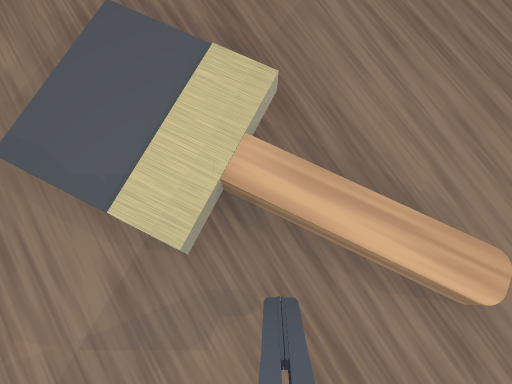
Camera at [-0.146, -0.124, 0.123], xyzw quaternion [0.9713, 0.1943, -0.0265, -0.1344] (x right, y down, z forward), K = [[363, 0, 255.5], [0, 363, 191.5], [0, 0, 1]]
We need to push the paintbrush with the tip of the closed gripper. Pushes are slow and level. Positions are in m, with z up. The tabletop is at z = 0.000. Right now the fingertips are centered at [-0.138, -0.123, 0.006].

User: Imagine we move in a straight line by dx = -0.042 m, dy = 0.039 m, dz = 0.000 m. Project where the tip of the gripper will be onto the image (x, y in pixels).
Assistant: [207, 146]

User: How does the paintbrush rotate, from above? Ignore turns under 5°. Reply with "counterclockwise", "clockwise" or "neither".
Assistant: neither
